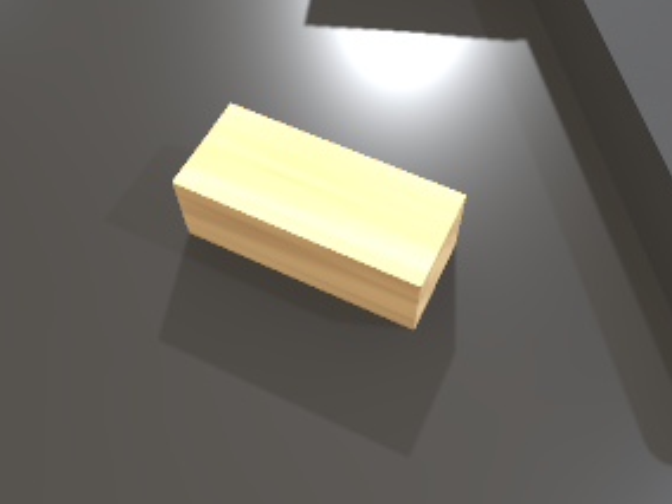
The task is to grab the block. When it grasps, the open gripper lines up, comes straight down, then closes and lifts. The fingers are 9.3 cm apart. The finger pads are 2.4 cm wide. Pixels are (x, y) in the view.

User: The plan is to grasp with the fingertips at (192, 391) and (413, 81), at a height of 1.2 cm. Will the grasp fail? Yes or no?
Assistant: No
